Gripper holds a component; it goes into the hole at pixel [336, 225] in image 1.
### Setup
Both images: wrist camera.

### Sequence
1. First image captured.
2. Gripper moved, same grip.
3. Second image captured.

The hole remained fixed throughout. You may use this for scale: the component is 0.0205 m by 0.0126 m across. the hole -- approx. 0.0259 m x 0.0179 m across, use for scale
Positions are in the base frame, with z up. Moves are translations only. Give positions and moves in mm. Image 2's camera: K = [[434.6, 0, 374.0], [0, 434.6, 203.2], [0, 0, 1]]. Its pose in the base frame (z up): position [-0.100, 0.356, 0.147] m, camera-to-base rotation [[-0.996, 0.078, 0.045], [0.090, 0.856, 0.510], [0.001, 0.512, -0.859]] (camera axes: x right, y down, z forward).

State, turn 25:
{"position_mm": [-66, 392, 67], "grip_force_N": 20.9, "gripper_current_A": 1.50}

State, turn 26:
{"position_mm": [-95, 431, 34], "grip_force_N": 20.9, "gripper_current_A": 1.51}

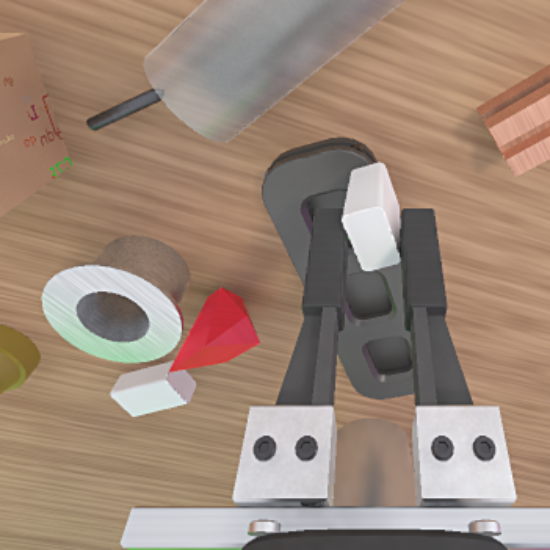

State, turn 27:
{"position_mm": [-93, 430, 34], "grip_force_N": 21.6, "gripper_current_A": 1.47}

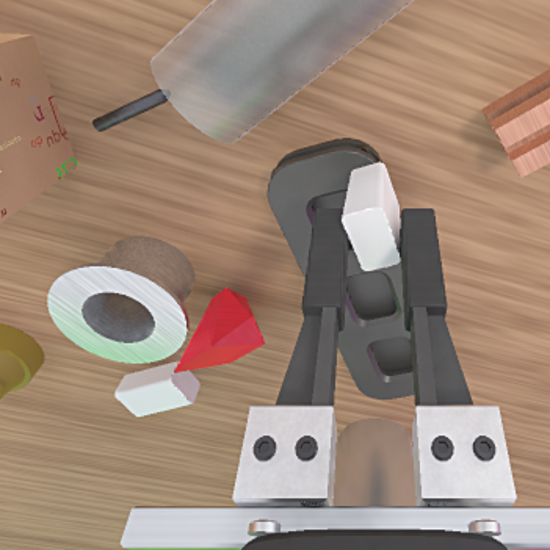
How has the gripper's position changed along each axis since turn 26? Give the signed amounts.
[2, -1, 0]

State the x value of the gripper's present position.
-93 mm
